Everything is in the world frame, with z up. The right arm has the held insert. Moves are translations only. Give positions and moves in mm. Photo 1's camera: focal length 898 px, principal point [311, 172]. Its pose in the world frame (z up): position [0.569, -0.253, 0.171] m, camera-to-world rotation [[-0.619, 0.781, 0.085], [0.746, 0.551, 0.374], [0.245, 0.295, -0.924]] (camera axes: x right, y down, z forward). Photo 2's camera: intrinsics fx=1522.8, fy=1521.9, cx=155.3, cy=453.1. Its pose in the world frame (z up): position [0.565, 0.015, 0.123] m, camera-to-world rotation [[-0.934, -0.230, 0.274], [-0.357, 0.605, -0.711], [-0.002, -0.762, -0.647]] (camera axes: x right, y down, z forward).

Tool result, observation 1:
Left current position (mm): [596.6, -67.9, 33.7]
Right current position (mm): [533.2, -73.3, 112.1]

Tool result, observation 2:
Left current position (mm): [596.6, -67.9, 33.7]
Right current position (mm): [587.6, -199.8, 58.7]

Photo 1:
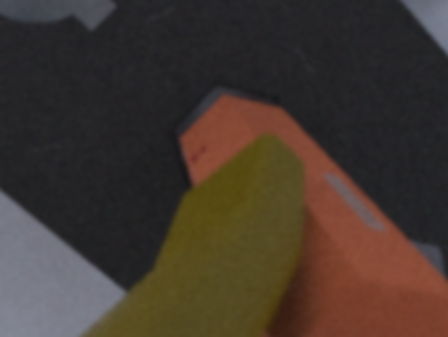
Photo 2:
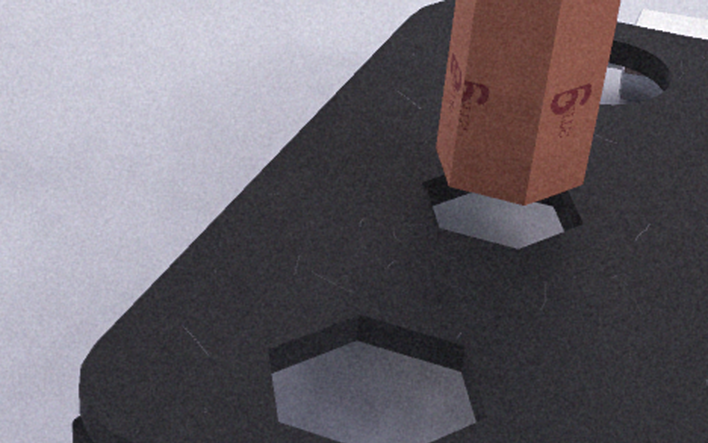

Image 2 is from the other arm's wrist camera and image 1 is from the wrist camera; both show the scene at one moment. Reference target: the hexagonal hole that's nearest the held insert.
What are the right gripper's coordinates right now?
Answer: [587.6, -199.8, 58.7]
